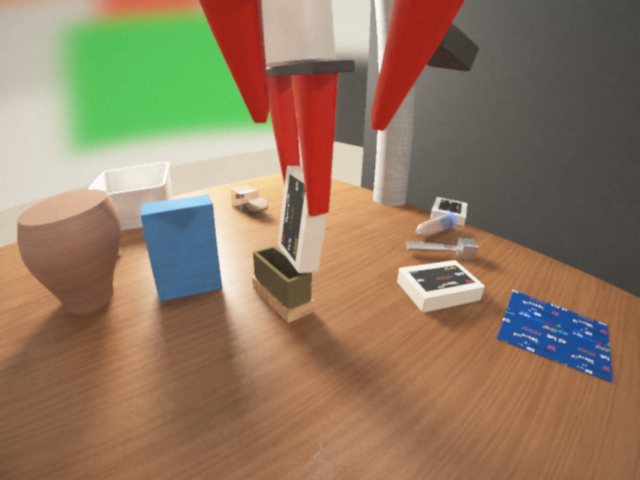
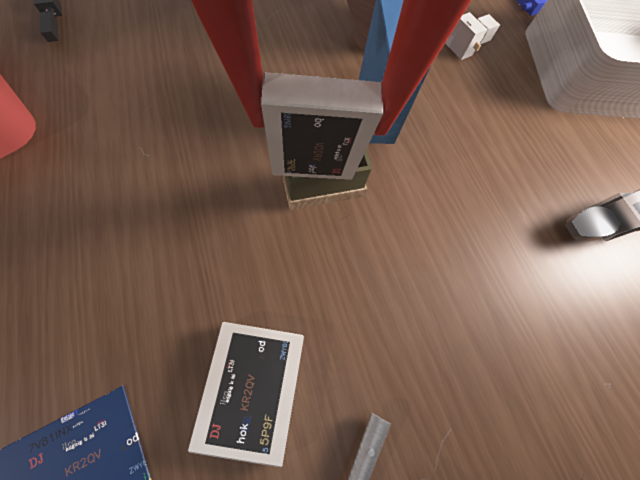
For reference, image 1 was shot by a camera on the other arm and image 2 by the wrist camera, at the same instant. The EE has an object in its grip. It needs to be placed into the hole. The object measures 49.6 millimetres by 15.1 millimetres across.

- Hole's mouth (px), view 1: (280, 261)
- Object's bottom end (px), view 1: (296, 257)
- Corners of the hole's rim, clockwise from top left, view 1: (256, 252), (273, 247), (307, 272), (288, 279)
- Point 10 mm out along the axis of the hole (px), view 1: (280, 250)
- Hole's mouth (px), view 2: (328, 161)
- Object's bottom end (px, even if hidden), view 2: (312, 166)
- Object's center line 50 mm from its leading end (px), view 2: (320, 117)
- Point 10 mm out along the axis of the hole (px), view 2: (329, 152)
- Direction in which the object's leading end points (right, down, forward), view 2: [-0.09, 0.22, 0.97]
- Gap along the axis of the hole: 7 mm
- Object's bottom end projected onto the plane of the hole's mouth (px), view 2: (312, 173)
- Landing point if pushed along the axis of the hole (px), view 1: (296, 266)
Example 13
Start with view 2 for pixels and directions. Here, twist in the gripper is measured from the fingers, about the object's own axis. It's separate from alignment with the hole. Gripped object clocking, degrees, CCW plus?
+2°
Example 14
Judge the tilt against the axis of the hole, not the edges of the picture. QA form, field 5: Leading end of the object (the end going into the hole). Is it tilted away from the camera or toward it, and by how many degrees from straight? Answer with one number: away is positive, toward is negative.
8°
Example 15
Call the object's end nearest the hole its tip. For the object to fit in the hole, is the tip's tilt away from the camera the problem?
Yes
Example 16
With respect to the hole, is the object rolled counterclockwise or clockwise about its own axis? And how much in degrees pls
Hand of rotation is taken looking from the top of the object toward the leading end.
Clockwise, 14°
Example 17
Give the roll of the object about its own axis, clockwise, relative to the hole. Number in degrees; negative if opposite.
14
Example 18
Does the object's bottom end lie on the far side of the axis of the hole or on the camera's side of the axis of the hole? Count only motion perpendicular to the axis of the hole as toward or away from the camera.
Camera's side
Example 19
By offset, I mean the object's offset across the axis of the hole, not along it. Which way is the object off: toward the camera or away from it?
Toward the camera, 11 mm.
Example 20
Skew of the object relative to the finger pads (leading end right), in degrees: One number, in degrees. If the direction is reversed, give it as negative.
-3
